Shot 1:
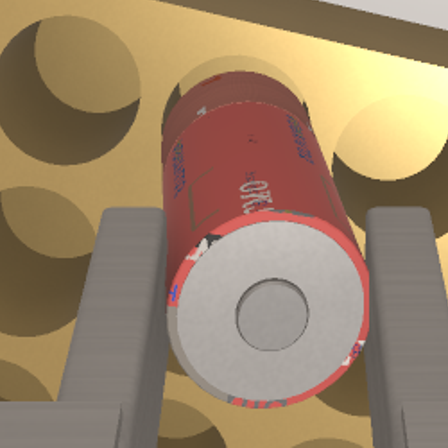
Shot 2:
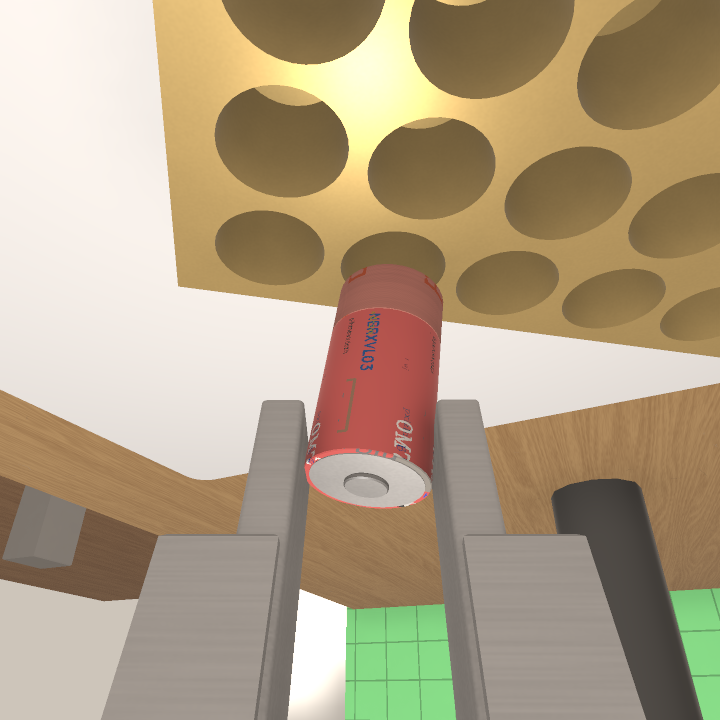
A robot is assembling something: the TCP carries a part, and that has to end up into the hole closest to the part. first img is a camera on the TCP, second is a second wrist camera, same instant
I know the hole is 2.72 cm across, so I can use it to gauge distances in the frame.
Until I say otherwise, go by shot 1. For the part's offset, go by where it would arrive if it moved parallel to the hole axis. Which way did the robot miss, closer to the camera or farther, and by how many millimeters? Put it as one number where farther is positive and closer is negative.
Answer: -0.8 mm
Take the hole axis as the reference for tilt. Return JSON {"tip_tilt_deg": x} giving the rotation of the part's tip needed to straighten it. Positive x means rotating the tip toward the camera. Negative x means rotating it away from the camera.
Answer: {"tip_tilt_deg": -5}
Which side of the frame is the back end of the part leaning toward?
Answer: Right
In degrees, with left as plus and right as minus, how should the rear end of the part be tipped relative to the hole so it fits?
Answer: +8°
